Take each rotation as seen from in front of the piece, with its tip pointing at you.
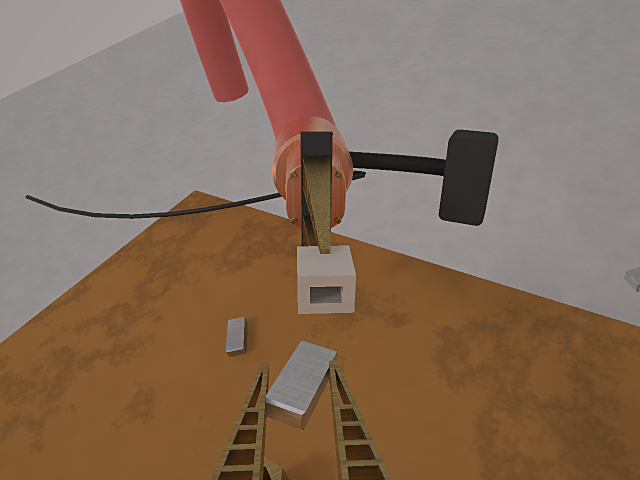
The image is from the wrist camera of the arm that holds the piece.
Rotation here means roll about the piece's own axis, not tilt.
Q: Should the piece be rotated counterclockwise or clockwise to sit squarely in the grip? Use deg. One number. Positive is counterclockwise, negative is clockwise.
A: -4
